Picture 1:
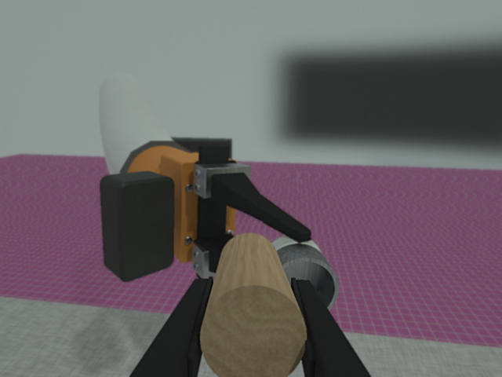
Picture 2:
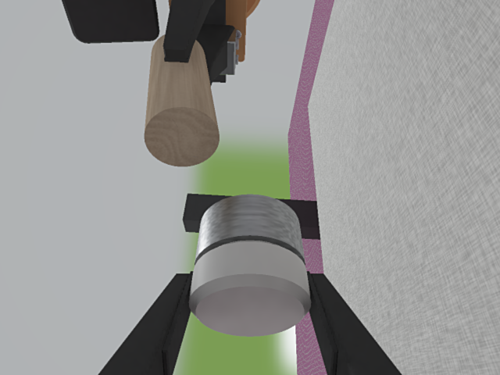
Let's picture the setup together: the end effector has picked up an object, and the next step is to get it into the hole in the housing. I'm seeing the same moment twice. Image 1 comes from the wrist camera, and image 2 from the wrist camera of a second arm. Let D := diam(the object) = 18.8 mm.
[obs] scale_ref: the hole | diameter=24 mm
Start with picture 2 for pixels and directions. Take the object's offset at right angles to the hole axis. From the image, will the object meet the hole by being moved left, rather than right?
No
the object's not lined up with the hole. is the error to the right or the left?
to the left
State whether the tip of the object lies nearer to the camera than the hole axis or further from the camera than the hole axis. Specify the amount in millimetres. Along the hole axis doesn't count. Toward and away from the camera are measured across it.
nearer, 19 mm
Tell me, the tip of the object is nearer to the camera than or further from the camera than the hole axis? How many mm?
nearer, 19 mm
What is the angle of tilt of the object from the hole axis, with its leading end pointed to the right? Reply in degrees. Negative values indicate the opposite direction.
11
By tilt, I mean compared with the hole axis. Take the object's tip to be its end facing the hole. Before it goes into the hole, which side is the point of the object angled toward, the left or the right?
It's angled toward the right.
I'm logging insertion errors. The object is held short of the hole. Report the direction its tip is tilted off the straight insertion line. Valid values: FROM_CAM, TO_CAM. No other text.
FROM_CAM
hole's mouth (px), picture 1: [303, 291]
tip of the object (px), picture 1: [249, 261]
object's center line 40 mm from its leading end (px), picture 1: [252, 320]
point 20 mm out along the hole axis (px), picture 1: [318, 326]
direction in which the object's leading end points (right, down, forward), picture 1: [-0.02, -0.06, 1.00]
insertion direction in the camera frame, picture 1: [-0.07, -0.23, 0.97]
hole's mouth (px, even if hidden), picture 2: [250, 229]
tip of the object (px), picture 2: [182, 139]
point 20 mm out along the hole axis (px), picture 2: [250, 181]
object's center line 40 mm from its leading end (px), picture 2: [179, 68]
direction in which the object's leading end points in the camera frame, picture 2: [0.18, 0.71, -0.68]
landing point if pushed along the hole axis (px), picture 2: [175, 167]
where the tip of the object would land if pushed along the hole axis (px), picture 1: [247, 247]
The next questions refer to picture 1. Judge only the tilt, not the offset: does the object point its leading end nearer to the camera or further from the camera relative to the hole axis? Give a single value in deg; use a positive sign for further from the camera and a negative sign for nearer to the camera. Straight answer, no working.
11
